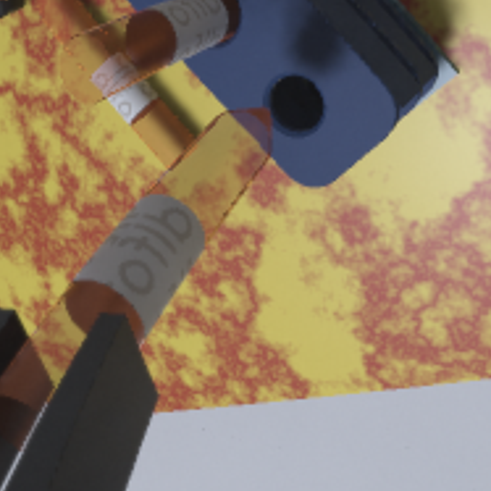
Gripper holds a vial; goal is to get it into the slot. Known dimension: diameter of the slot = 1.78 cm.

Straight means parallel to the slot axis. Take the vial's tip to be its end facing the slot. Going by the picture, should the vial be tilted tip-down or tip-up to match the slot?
tip-down
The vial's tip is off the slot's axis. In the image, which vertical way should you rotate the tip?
Down
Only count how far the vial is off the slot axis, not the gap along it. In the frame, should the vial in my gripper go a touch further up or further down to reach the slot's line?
down
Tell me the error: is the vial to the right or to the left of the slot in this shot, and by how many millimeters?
To the right, 3.2 millimeters
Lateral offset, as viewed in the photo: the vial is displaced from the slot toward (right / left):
Right
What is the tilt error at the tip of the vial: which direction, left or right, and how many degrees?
Left, 3°
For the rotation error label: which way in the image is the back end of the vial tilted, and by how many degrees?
Right, 3°
